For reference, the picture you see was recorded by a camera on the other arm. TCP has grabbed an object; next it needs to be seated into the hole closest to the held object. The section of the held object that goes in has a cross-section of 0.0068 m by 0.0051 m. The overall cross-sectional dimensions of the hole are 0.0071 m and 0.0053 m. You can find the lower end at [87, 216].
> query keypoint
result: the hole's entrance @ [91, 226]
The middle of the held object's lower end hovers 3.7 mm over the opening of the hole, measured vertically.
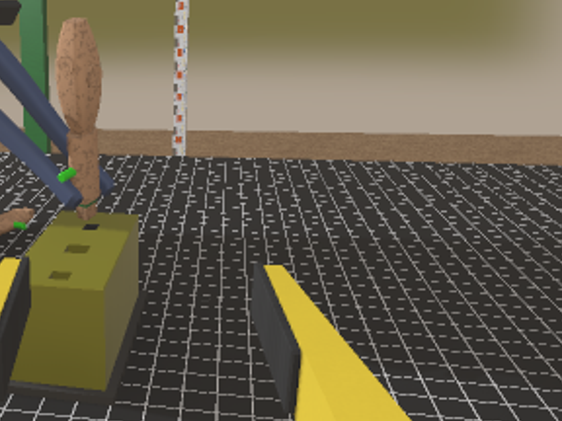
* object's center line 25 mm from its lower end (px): [83, 160]
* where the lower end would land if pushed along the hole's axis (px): [87, 224]
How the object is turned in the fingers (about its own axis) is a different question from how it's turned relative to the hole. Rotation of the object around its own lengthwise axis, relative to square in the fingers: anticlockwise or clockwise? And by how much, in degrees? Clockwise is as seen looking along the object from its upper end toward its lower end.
Unclear from this view: somewhere between 25° clockwise and 30° anticlockwise. I'd look again from closer, or from another side.
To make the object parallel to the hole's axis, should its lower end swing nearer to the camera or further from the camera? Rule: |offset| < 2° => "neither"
nearer
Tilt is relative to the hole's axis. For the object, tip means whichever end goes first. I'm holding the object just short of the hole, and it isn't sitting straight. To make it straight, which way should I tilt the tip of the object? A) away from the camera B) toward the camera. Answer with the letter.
B
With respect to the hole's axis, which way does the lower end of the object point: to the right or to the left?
right
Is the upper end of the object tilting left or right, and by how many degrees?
Left, 2 degrees
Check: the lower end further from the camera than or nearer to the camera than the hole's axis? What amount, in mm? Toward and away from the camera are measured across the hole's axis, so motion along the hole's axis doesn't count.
Hard to tell from this view: probably between 3.0 mm nearer and 8.0 mm further. I'd look again from closer, or from another side.
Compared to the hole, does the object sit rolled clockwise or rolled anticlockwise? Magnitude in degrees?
Hard to tell from this view: probably between 50° clockwise and 5° anticlockwise. A closer look or another angle would help.
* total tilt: 11°
